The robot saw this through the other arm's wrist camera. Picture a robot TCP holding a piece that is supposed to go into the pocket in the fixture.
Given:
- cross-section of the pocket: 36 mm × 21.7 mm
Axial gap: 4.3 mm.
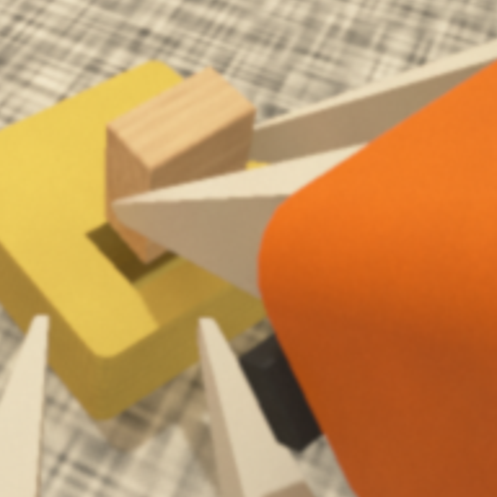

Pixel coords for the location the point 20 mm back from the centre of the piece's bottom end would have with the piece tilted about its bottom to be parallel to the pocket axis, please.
(179, 157)

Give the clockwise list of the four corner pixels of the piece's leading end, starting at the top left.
(108, 219), (198, 165), (237, 204), (145, 262)

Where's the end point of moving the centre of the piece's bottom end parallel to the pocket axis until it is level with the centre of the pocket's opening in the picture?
(171, 222)

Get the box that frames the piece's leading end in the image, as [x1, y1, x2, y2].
[108, 165, 237, 262]

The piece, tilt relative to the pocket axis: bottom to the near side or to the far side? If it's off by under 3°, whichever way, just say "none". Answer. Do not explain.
far side

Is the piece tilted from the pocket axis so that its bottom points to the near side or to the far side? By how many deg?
6.6° to the far side

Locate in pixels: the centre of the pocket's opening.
(164, 230)

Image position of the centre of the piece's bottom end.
(173, 211)

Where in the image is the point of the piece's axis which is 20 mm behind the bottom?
(177, 164)

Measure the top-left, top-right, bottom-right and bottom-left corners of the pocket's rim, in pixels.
(83, 234), (190, 176), (244, 226), (136, 290)

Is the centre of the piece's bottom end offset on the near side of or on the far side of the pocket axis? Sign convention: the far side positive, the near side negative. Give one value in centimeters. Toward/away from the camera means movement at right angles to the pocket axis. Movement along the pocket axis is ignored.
0.28

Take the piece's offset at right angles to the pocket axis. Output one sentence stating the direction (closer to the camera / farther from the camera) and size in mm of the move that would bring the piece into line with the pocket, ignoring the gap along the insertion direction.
Move it 2.8 mm closer to the camera.

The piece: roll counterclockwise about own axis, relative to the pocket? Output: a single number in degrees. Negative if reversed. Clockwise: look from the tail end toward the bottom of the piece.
-0.4

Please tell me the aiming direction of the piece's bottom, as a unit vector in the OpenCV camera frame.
[0.01, 0.68, 0.73]
